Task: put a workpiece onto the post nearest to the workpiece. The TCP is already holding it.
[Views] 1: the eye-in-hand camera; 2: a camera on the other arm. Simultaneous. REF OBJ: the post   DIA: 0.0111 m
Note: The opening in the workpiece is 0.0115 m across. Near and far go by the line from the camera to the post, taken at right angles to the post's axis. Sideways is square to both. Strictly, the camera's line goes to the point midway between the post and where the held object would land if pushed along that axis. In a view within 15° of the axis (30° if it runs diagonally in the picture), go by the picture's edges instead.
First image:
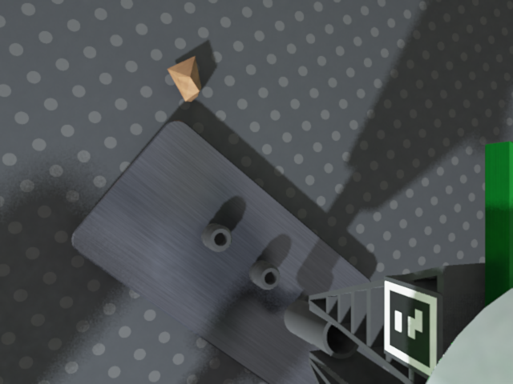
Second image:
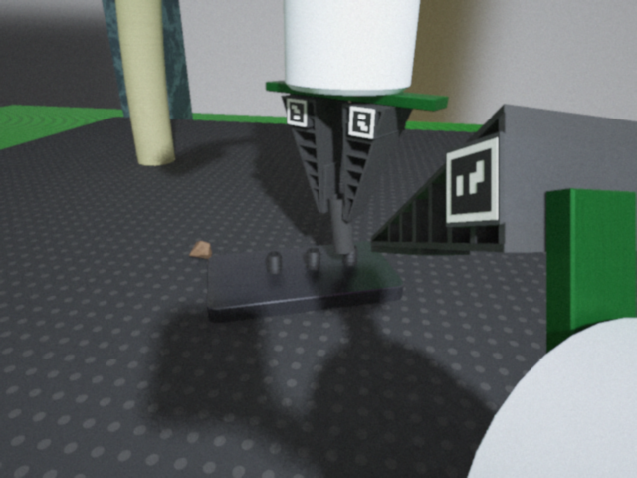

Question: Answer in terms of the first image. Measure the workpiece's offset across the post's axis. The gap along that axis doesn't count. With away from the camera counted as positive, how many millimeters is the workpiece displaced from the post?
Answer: -7.1 mm

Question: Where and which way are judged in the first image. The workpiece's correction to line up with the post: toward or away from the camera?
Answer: Away

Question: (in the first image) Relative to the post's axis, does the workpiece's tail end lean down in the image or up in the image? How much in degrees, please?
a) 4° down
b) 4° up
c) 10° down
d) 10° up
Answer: b

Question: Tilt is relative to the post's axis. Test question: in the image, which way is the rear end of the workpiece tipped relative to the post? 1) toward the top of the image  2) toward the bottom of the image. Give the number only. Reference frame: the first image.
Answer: 1

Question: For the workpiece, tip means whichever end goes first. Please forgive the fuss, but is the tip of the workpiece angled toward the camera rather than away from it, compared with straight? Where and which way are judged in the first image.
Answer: No

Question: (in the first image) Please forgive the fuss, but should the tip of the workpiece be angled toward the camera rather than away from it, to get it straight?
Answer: Yes
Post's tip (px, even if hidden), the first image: (316, 314)
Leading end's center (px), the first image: (299, 317)
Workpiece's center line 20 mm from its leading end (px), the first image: (318, 326)
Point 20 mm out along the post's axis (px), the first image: (339, 328)
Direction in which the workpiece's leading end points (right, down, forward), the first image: [-0.27, 0.13, 0.96]
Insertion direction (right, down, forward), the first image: [-0.32, 0.00, 0.95]
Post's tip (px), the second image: (350, 246)
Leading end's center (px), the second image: (344, 249)
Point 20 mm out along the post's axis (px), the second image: (352, 221)
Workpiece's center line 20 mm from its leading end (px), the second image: (341, 223)
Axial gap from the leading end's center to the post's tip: 0.0011 m
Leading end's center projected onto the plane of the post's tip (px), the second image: (344, 251)
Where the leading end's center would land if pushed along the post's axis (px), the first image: (298, 316)
